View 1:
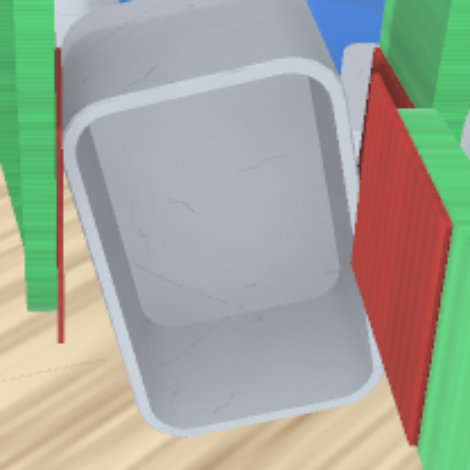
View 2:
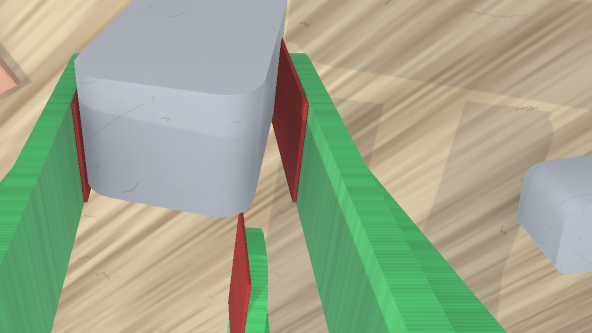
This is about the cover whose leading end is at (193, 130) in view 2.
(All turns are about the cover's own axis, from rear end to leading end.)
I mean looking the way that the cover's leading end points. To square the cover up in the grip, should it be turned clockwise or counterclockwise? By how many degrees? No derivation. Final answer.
14 degrees counterclockwise
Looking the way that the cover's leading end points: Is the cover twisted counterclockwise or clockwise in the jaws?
Clockwise
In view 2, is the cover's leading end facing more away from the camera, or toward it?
Away
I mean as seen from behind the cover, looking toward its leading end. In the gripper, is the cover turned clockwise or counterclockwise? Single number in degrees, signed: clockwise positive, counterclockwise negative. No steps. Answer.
14
